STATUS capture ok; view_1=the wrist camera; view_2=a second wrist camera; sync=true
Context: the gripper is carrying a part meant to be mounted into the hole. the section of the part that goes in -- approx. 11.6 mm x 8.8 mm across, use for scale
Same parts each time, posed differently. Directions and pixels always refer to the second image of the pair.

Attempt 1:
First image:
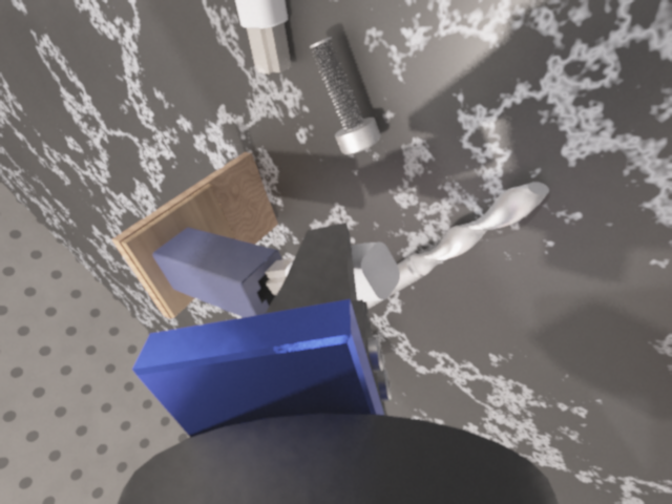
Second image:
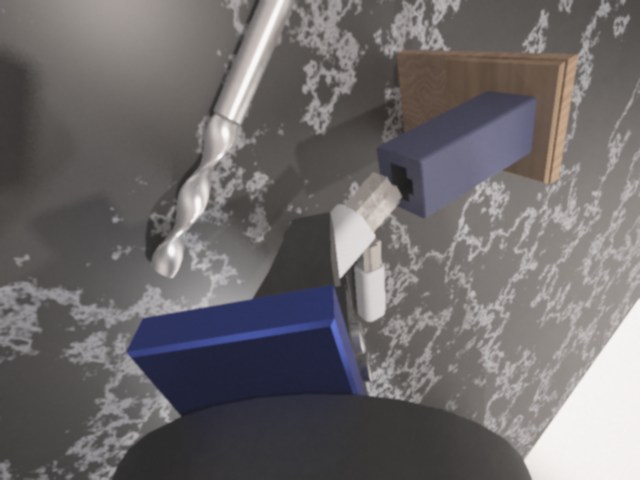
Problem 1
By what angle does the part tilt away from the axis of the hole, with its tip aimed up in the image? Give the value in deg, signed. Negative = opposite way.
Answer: +18

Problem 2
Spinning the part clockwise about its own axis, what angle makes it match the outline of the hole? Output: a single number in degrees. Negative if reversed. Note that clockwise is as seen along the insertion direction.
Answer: 0

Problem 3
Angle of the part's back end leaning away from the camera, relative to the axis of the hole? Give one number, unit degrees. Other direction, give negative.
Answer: +12
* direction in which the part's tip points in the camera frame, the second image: [0.66, -0.74, 0.13]
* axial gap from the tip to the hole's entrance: 2.3 mm

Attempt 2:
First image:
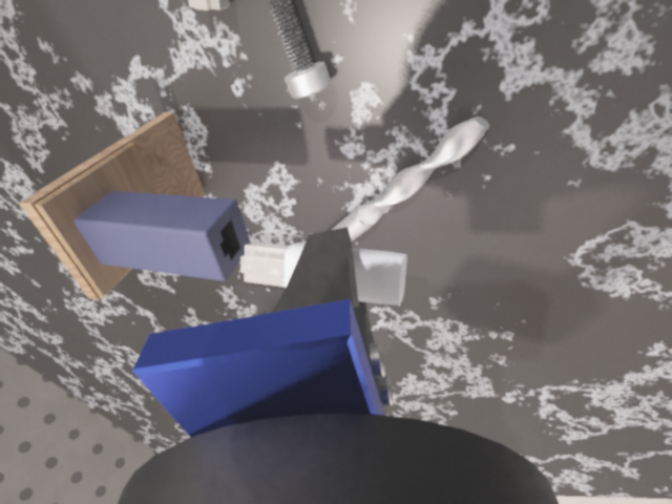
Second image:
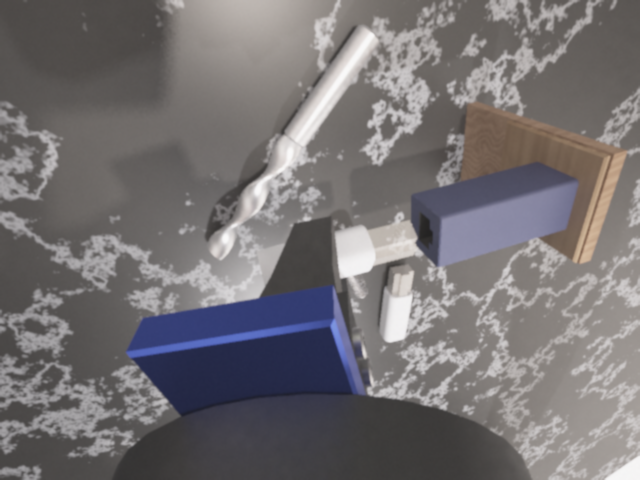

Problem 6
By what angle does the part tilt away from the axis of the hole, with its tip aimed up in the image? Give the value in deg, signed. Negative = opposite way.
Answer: -1

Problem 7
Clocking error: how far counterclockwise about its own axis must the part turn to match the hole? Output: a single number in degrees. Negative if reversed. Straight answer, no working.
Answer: +31

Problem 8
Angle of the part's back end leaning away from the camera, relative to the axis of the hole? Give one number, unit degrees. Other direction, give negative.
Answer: 0
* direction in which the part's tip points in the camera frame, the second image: [0.96, -0.23, 0.17]
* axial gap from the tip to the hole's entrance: 8.8 mm

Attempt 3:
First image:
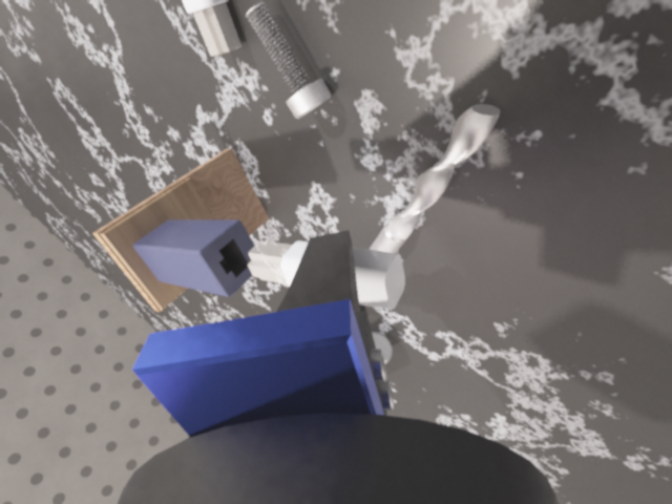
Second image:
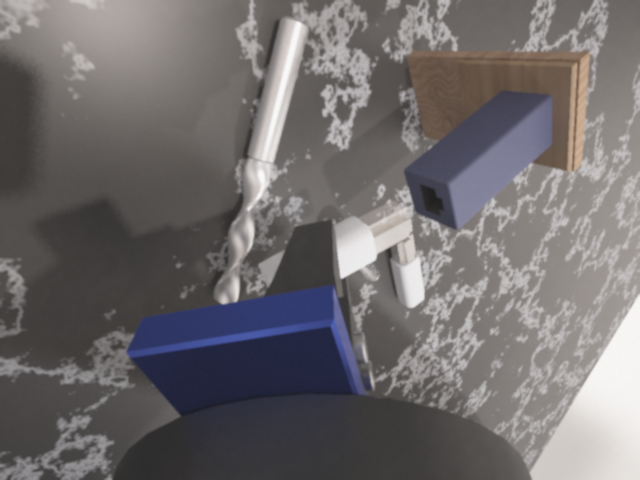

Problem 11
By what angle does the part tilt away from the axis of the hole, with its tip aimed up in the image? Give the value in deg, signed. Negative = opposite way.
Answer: -12

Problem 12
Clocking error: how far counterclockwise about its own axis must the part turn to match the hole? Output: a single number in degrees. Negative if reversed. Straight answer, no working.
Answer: 0
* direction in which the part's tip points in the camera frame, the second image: [0.86, -0.44, 0.25]
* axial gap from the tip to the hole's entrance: 12.0 mm

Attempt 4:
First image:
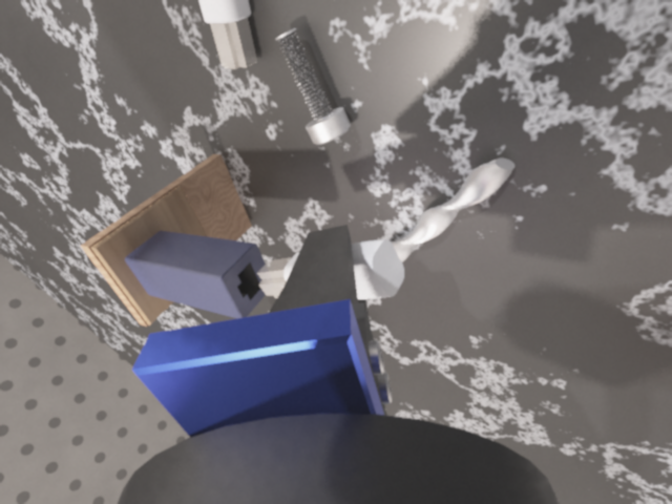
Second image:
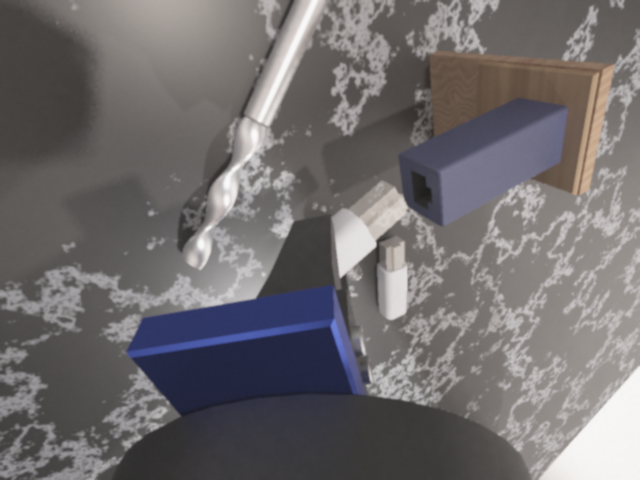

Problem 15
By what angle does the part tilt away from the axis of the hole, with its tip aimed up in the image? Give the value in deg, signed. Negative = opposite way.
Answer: +14

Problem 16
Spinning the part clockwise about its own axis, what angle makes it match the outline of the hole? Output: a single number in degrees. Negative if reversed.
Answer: 0

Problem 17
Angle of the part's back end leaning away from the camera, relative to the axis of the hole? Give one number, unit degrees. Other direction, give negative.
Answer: +9
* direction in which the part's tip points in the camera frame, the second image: [0.75, -0.65, 0.09]
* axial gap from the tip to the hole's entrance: 7.5 mm
